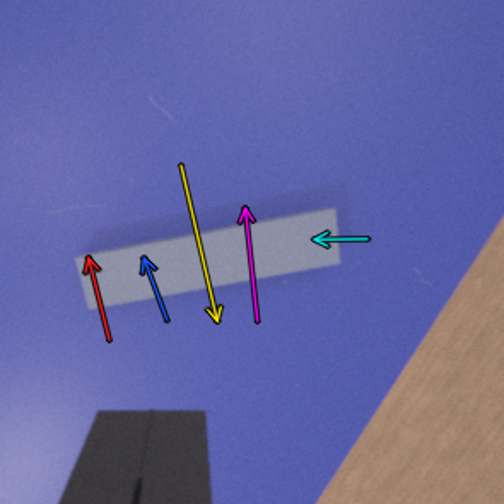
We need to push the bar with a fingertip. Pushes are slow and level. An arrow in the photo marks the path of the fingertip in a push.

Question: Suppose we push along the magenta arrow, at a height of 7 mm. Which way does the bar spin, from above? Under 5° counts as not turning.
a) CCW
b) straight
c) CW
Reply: a
